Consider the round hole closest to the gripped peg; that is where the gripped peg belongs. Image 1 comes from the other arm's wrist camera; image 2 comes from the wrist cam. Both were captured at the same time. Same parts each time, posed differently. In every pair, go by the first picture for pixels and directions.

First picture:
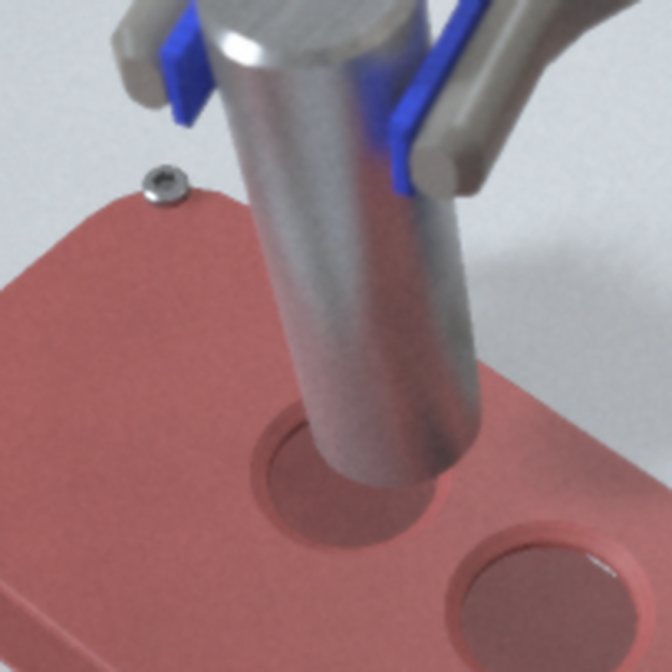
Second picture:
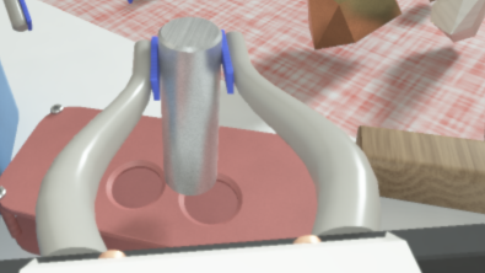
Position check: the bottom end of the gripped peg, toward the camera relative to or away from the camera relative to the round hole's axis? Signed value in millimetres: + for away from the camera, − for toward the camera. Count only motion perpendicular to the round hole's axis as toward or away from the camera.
-3.4
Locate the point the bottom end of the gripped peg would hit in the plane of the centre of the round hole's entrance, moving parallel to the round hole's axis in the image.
[402, 487]
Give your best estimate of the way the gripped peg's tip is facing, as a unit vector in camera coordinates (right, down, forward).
[0.10, 0.43, 0.90]

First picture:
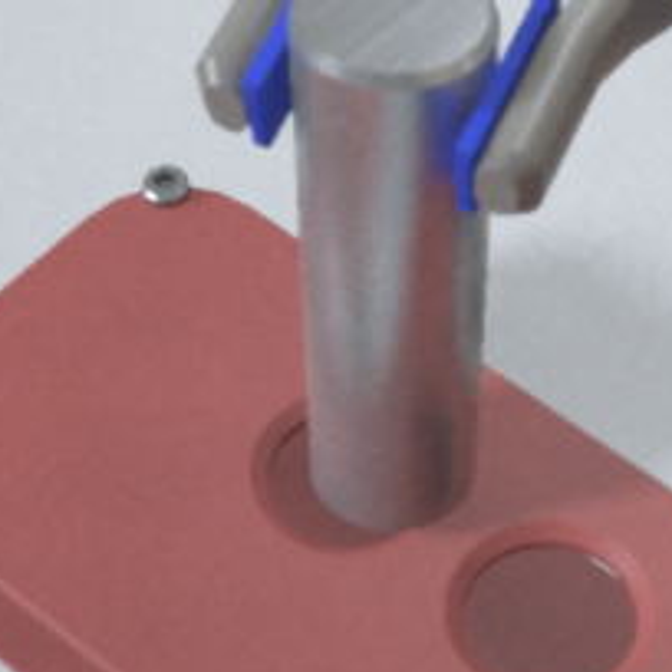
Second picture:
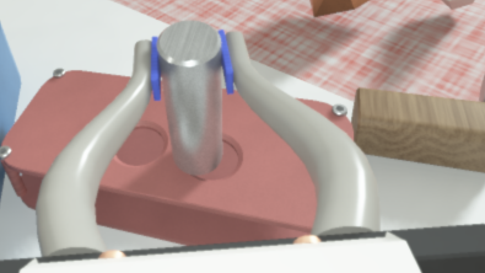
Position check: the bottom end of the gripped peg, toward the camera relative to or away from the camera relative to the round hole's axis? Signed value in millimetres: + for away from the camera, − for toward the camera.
-2.5
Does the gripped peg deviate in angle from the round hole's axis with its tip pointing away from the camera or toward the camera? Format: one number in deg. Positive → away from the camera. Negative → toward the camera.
-7
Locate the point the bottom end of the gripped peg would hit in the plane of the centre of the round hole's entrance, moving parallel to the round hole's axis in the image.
[394, 482]
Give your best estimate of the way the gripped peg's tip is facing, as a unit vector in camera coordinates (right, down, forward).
[-0.03, 0.54, 0.84]
